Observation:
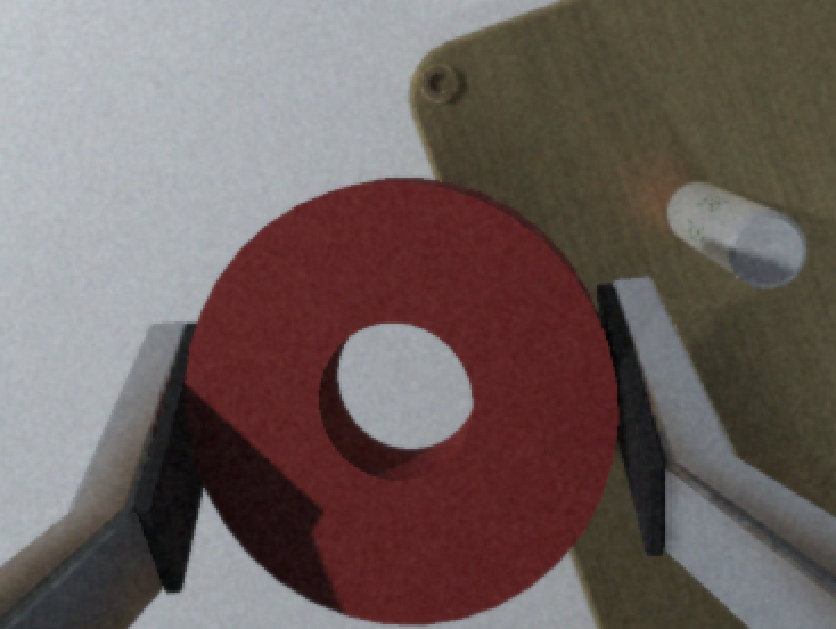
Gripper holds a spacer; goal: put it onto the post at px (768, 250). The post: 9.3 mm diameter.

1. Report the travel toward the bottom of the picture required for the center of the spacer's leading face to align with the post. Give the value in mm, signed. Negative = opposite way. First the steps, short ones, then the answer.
Leading end at (407,376), post at (768,250)
Gap along the axis ≈ 19.5 mm
Pushed straight on, it lands at (412,327)
Its miss has a component of 80.0 px toward the bottom of the picture
Scale that way ≈ 8.41 px/mm
Offset = 80.0 / 8.41 = 9.5 mm
Final answer: -9.5
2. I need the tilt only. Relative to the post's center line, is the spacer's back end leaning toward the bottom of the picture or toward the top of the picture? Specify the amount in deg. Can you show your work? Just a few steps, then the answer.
Leading end at (407,376)
10 mm back along its center line: (393,404)
If it were straight, that would be at (404,410)
The difference has a component of 6.0 px toward the top of the picture
At about 11.04 px/mm, that's 6.0 / 11.04 = 0.5 mm
Its back end leans asin(0.5 / 10) = 3° that way, so its leading end points toward the bottom of the picture
Final answer: 3 degrees up
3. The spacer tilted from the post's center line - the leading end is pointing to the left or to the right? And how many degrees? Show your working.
Leading end at (407,376)
10 mm back along its center line: (393,404)
If it were straight, that would be at (404,410)
The difference has a component of 11.4 px to the left
At about 11.08 px/mm, that's 11.4 / 11.08 = 1.0 mm
Its back end leans asin(1.0 / 10) = 6° that way, so its leading end points to the right
Final answer: 6 degrees right
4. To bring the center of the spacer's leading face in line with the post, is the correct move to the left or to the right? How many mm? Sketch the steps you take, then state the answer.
Leading end at (407,376), post at (768,250)
Gap along the axis ≈ 19.5 mm
Pushed straight on, it lands at (412,327)
Its miss has a component of 356.2 px to the left
Scale that way ≈ 8.49 px/mm
Offset = 356.2 / 8.49 = 42.0 mm
Final answer: 42.0 mm right
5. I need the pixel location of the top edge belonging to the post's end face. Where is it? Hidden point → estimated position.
(769,217)
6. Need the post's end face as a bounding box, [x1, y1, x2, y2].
[735, 217, 802, 283]
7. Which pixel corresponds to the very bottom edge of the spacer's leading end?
(406,579)
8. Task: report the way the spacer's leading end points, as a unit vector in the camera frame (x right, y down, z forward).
[0.14, 0.04, 0.99]
